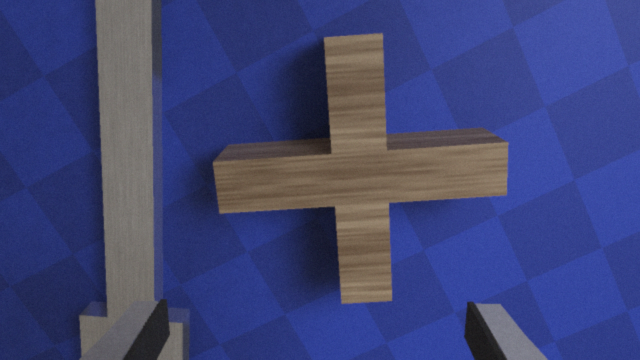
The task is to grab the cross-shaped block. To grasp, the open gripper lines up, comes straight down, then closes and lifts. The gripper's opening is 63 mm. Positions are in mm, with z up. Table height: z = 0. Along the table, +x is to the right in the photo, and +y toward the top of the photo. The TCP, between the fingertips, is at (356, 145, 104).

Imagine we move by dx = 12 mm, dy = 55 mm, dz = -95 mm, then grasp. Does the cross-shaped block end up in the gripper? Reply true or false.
true
